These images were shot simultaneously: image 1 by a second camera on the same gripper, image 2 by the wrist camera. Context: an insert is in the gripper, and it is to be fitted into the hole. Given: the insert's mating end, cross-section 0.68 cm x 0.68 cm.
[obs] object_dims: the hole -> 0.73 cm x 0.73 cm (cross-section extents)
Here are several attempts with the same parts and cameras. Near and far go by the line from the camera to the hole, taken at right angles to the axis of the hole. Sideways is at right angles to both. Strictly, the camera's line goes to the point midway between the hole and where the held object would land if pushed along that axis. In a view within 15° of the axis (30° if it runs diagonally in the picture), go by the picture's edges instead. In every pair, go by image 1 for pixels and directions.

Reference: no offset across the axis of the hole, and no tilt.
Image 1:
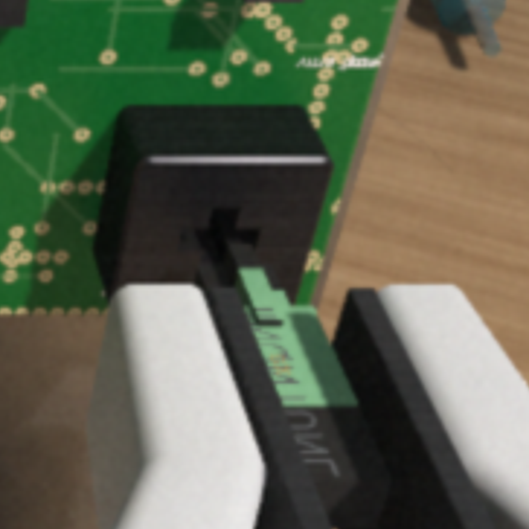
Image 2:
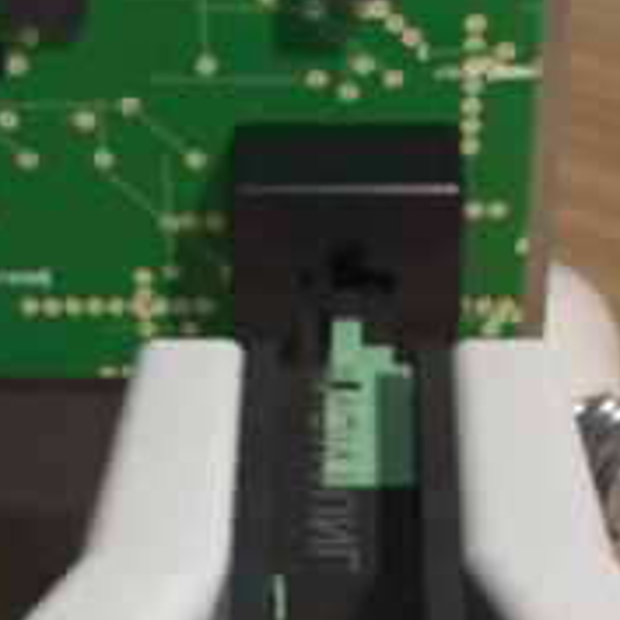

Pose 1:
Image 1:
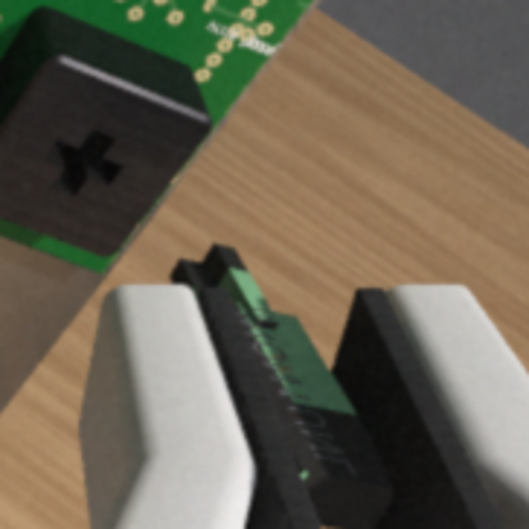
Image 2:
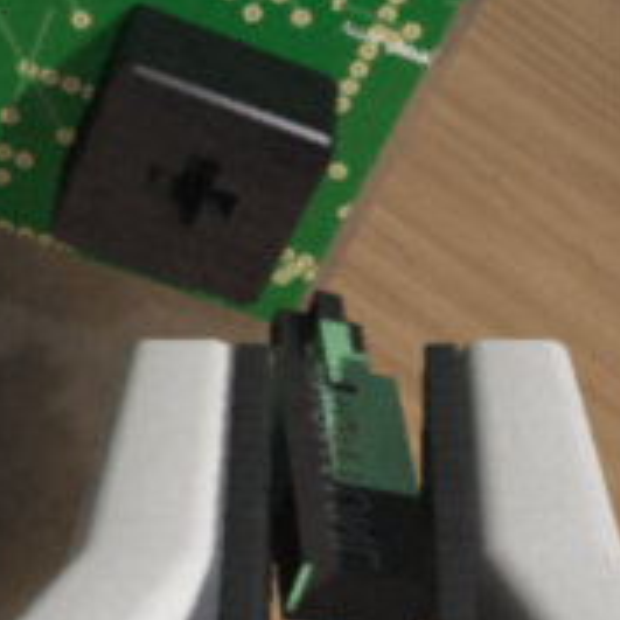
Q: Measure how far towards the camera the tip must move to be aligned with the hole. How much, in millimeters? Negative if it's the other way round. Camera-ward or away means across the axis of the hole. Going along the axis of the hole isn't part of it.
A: 7.8
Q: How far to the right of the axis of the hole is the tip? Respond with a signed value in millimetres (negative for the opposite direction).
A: 7.5
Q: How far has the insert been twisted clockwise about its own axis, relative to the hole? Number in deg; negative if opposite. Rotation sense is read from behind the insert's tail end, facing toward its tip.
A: -6
